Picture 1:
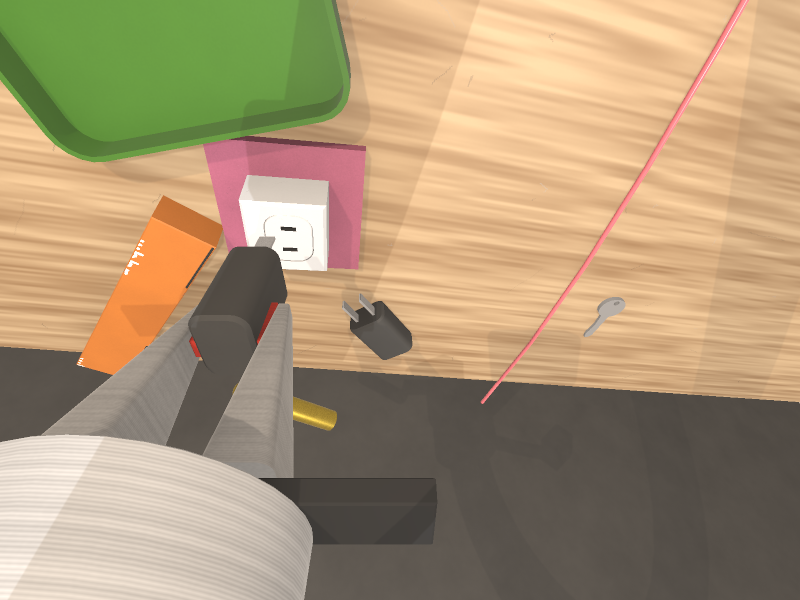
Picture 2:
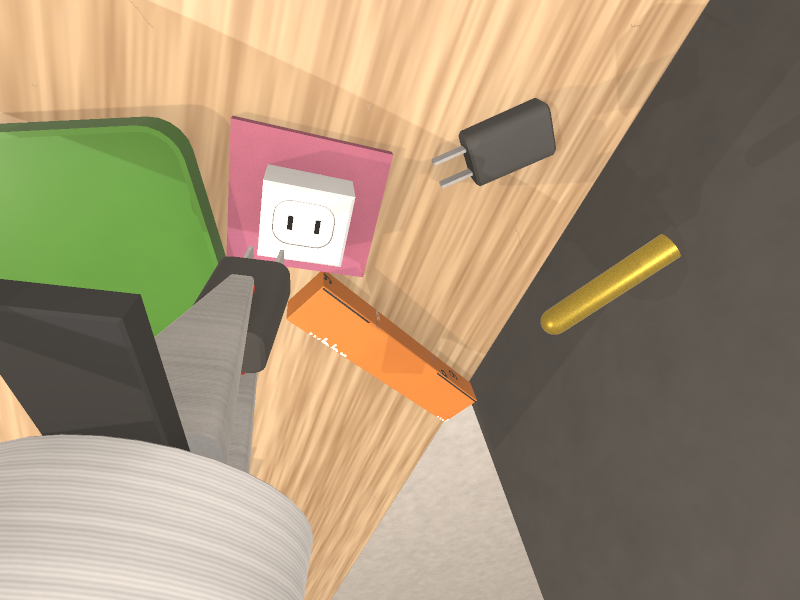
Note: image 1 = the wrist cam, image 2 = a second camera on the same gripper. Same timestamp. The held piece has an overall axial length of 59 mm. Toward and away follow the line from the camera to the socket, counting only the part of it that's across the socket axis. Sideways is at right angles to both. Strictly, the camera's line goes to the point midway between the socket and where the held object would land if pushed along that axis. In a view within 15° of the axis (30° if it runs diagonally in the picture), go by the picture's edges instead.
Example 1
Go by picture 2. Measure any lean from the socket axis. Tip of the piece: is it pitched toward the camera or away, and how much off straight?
Toward, 5°
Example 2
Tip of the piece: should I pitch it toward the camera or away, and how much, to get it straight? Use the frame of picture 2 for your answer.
Away, 5°
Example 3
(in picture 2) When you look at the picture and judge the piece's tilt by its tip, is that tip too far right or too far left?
The tip is too far right.
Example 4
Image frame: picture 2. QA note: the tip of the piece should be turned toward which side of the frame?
Left
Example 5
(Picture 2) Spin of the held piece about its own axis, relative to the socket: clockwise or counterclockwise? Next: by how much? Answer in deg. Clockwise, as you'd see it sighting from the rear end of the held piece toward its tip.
7 deg counterclockwise
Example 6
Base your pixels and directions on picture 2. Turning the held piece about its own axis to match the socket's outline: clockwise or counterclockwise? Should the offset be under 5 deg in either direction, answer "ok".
clockwise
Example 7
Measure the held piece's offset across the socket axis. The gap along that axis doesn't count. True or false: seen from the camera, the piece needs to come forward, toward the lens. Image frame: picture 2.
True
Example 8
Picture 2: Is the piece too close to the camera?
No.
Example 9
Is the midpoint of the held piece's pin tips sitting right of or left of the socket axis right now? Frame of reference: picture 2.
left
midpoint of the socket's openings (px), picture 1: (289, 239)
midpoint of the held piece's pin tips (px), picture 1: (270, 250)
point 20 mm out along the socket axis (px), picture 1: (284, 267)
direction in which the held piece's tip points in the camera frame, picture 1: [0.00, -0.64, 0.77]
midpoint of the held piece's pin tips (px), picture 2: (267, 253)
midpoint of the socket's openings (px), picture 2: (303, 225)
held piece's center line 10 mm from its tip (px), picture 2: (261, 267)
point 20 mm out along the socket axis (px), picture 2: (302, 245)
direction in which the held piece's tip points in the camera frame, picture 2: [0.00, -0.64, 0.77]
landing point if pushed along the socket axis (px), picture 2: (272, 227)
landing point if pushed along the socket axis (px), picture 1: (278, 215)
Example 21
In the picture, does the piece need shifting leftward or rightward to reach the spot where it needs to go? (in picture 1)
It needs shifting rightward.
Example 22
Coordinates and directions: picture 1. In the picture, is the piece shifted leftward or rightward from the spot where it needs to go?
It's shifted leftward.
